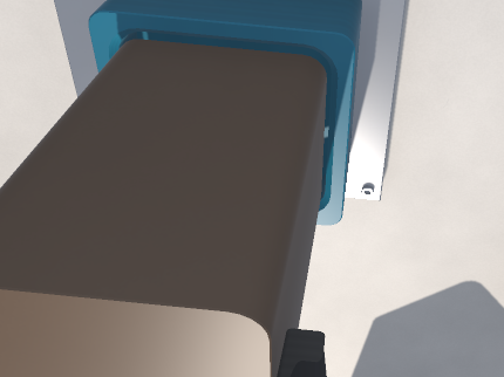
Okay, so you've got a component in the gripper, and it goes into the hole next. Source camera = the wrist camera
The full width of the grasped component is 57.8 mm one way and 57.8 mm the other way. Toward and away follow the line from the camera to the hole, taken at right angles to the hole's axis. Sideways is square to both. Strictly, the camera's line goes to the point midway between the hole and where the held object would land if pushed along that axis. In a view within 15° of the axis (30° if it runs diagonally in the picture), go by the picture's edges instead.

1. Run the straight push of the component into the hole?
Yes. It's lined up and straight, so guide it straight in.
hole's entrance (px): [227, 131]
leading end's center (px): [227, 131]
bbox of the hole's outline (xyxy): [111, 32, 331, 212]
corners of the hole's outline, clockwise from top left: [111, 32], [331, 53], [323, 212], [142, 194]
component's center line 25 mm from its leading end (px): [203, 188]
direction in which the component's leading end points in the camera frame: [0.06, -0.56, 0.83]
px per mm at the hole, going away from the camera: 2.6
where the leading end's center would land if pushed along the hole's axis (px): [227, 131]
